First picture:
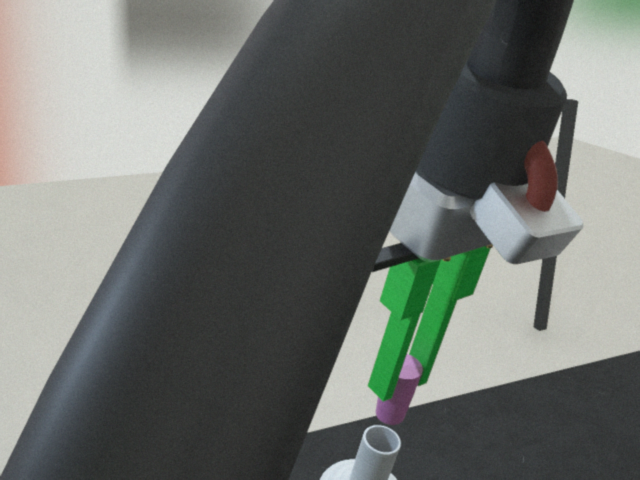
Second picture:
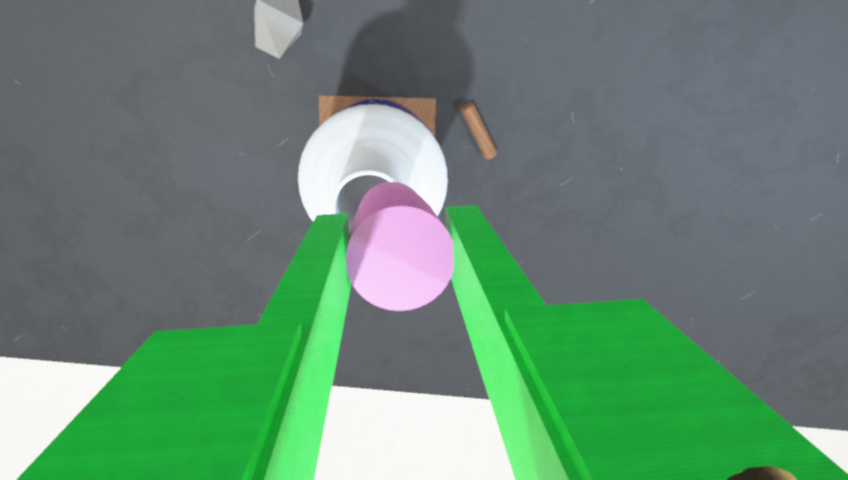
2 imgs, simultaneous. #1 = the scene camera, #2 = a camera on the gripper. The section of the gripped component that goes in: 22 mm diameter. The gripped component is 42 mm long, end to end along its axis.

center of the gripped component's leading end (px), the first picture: (389, 414)
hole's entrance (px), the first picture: (382, 439)
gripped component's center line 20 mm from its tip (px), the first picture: (396, 391)
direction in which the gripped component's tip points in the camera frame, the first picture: [-0.16, 0.82, 0.55]
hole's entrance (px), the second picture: (369, 208)
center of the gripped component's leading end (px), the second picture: (391, 214)
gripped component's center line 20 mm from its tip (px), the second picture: (395, 233)
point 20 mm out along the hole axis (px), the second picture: (366, 222)
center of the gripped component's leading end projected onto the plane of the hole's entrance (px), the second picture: (391, 193)
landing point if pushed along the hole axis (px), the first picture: (378, 448)

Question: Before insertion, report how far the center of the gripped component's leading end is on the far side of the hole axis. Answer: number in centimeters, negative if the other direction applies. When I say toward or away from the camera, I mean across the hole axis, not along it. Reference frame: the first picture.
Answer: -0.90

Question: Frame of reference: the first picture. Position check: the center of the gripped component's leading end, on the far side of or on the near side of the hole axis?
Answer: near side

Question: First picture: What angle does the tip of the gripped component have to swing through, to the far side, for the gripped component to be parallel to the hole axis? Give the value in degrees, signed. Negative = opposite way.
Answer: -1

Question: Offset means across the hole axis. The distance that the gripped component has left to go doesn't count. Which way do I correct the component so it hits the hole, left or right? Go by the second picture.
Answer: left
